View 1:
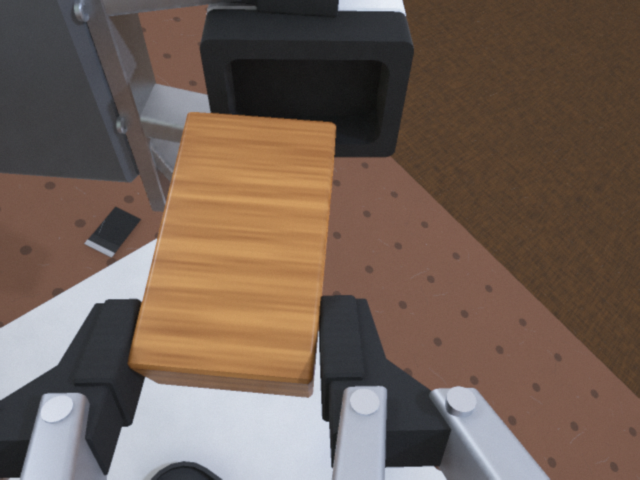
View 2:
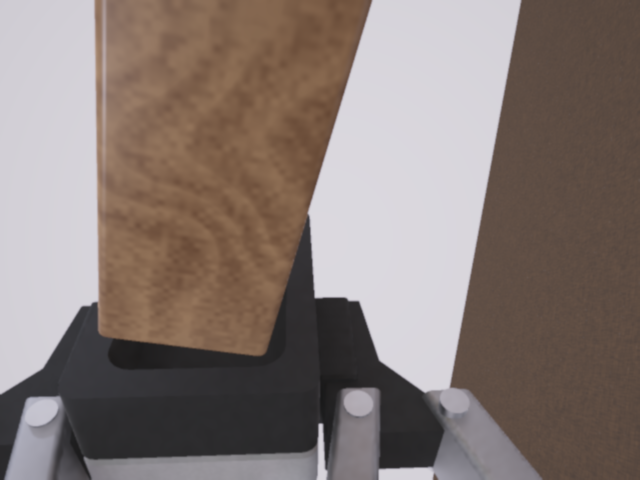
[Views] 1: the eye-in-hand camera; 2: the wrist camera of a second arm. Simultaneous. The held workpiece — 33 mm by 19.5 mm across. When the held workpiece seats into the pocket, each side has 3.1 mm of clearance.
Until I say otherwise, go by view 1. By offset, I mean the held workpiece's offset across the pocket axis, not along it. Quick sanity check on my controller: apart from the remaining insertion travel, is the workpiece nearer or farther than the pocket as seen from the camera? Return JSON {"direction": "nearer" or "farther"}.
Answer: {"direction": "farther"}

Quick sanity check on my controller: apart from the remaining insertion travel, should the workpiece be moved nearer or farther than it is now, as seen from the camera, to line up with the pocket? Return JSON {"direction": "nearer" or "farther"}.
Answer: {"direction": "nearer"}

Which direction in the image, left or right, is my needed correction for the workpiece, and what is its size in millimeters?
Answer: Right, 10 mm

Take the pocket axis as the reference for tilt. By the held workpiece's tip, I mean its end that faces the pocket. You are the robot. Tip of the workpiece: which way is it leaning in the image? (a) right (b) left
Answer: a

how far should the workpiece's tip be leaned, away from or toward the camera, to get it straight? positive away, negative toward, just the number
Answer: +14°
